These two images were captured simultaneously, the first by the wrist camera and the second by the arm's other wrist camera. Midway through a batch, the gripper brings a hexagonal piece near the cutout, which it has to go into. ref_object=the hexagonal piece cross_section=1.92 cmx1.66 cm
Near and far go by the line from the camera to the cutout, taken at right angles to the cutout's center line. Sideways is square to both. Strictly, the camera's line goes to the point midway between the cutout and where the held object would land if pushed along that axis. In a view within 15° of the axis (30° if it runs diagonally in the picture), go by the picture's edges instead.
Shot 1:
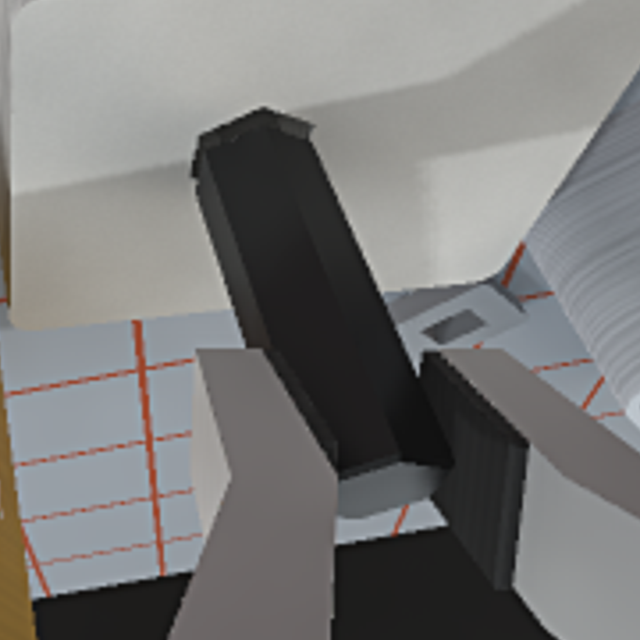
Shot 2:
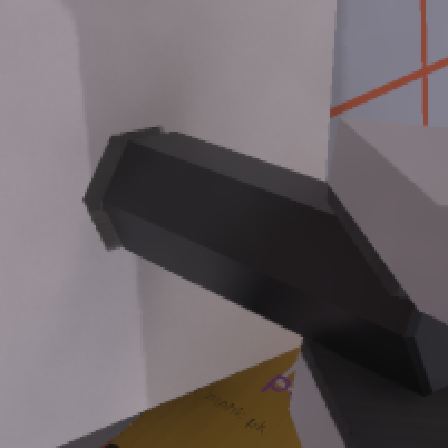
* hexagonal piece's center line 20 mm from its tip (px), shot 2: (247, 229)
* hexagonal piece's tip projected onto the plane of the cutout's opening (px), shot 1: (248, 158)
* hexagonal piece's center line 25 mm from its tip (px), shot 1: (305, 304)
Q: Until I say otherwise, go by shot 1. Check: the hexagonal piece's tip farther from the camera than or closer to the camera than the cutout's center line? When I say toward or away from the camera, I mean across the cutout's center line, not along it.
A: farther
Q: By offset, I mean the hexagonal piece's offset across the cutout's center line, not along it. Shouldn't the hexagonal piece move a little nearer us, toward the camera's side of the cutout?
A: Yes
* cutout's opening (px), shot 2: (134, 187)
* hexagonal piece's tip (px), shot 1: (251, 163)
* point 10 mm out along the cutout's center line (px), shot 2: (181, 207)
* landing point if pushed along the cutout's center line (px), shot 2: (141, 185)
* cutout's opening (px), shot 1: (250, 152)
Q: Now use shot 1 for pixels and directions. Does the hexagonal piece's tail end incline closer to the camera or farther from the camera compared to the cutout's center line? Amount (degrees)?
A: 0°
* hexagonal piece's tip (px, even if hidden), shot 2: (146, 187)
